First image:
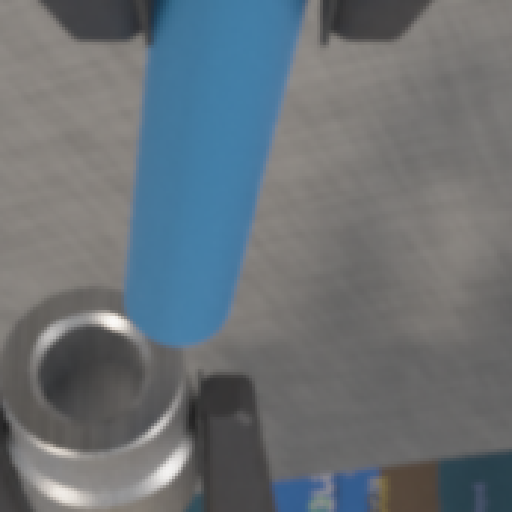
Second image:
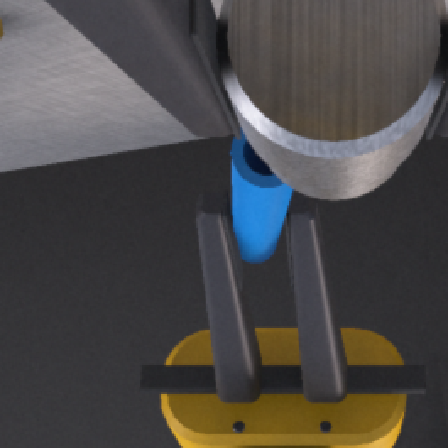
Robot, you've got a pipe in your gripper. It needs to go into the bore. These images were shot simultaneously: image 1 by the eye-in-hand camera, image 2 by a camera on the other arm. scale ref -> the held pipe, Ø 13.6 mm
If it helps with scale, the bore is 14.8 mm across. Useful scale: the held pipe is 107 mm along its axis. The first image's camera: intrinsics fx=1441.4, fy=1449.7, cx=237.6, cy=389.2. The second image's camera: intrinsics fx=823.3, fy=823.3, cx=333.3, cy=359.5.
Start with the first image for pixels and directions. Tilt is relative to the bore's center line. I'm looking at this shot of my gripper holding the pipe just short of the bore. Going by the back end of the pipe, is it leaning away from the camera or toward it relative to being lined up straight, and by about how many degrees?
Toward the camera, 2°

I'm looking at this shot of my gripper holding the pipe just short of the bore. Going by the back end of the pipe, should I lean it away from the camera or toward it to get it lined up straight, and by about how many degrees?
Away from the camera, 2°

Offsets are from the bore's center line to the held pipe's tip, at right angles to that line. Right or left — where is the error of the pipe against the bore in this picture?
Right

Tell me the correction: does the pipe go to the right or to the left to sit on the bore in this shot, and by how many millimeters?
To the left, 13 millimeters

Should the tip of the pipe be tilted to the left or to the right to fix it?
The tip should be tilted to the right.
